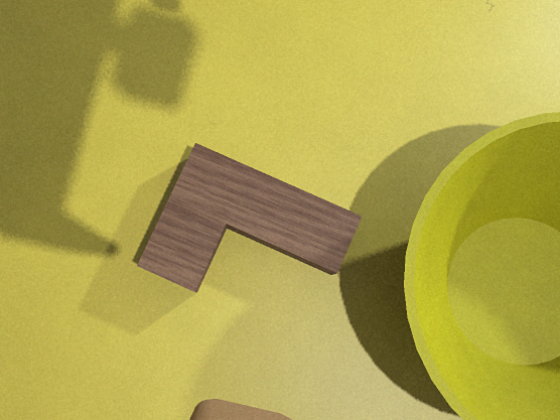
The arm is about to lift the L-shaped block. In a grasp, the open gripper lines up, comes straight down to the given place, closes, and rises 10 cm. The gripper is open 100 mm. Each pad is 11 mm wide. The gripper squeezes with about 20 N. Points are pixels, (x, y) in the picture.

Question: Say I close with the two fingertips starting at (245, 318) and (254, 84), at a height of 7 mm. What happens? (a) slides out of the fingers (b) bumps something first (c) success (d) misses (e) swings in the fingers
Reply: c
